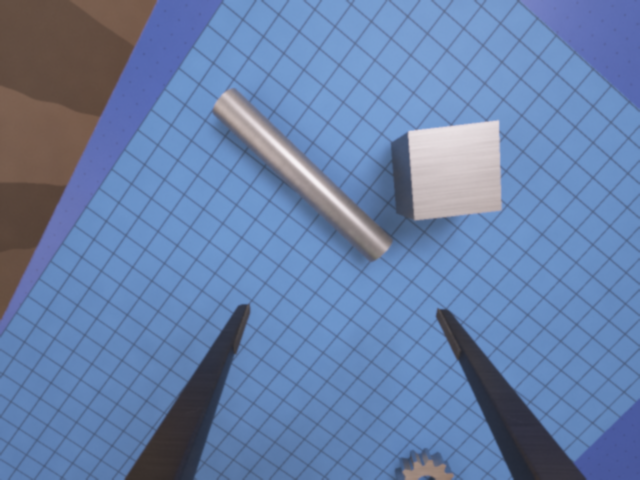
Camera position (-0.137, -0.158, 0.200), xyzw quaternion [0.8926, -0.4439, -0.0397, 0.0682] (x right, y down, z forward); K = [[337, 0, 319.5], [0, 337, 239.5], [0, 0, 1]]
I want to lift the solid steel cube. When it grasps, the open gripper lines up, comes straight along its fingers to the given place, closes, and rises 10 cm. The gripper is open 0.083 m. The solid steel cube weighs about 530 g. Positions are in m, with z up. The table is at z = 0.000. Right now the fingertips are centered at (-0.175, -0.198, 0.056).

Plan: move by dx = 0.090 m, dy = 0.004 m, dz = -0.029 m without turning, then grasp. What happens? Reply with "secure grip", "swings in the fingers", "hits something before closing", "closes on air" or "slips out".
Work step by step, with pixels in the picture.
Open fingertips: (361, 144) and (529, 147)
Their height above the table: 0.027 m
Way in: clear.
The fingers overlap it by 0.015 m from their tips.
Width at the pads: 0.041 m
Once gripped, the pads press on it about 5° from head-on.
Weight: about 530 g
Center of mass: (440, 173)
The pads can hold that.
Answer: secure grip
